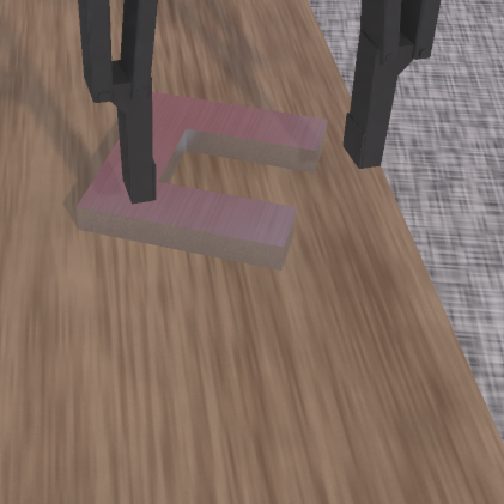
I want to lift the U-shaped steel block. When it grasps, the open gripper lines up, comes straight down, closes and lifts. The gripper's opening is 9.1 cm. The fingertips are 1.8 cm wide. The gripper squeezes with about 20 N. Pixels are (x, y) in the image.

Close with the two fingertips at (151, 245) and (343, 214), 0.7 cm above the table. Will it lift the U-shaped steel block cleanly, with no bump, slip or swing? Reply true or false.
false
